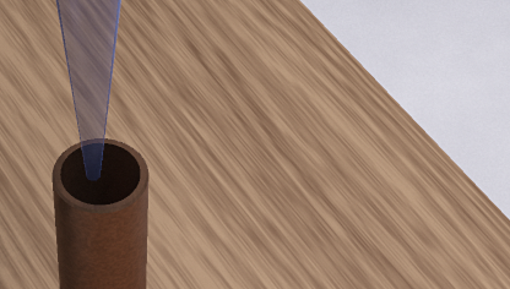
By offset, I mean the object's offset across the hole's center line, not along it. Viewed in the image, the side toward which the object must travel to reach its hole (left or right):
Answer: Right
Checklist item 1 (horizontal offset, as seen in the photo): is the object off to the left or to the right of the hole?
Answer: Left
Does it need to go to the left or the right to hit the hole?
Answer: right
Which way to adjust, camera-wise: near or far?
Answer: Far.
